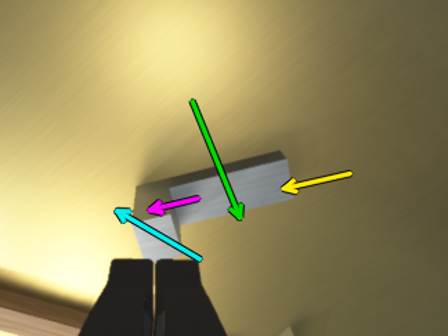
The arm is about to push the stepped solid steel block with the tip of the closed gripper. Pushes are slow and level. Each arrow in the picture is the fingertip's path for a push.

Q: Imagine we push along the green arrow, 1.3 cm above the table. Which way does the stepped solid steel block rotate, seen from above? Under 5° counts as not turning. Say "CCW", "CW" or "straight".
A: CW
